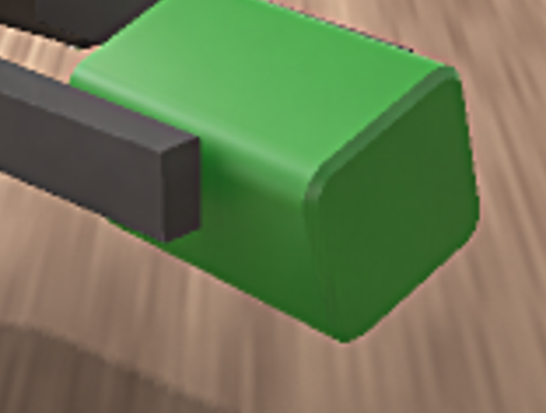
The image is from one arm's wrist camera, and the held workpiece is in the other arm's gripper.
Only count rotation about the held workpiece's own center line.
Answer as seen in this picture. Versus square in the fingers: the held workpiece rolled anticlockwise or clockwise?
Anticlockwise
